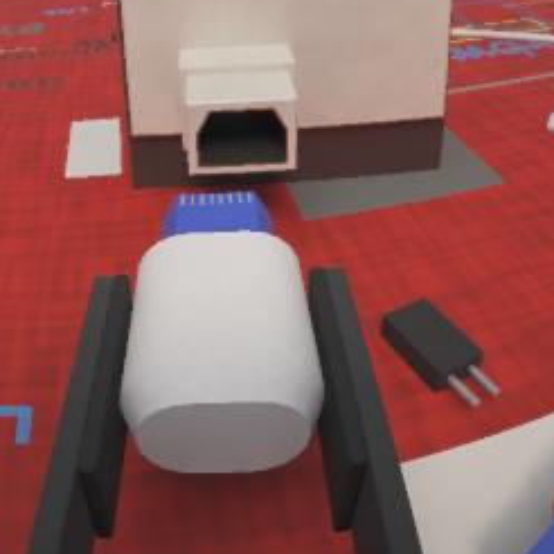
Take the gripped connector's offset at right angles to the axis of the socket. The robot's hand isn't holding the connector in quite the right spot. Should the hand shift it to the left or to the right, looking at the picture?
It should shift it to the right.

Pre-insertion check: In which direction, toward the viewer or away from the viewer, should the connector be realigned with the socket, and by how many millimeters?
Toward the viewer, 2.6 mm
